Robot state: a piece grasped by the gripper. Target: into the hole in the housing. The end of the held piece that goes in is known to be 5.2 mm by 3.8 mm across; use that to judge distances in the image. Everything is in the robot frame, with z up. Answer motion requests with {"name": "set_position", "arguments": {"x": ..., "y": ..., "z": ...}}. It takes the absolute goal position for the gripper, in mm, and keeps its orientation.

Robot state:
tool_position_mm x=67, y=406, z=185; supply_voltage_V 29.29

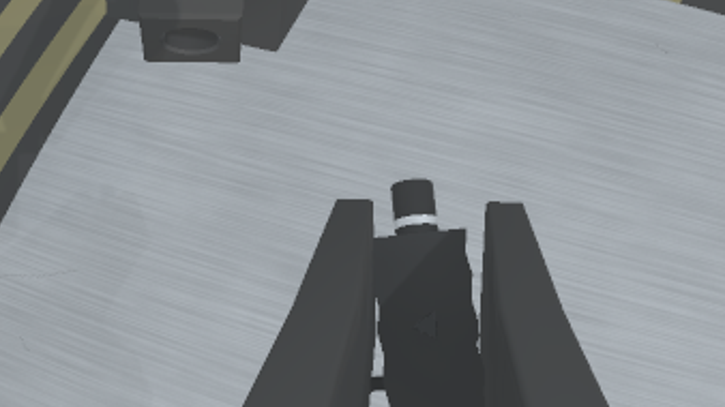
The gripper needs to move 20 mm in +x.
{"name": "set_position", "arguments": {"x": 87, "y": 406, "z": 185}}
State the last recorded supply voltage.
29.29 V
